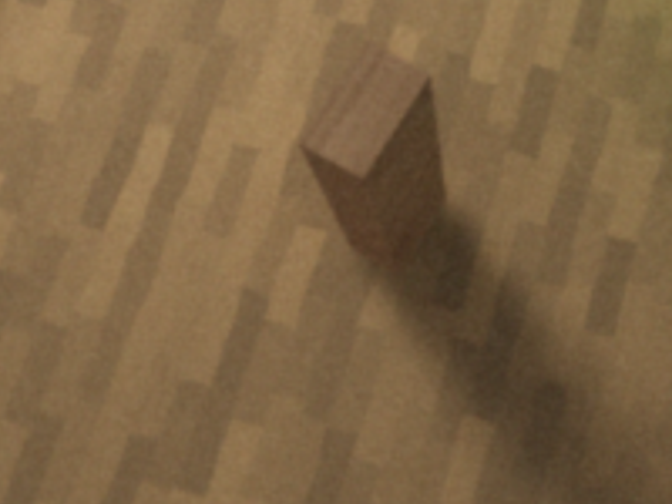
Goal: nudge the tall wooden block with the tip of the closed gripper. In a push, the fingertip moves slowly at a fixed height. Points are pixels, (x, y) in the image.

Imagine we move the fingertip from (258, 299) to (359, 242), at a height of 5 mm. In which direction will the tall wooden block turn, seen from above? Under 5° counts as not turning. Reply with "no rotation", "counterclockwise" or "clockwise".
no rotation
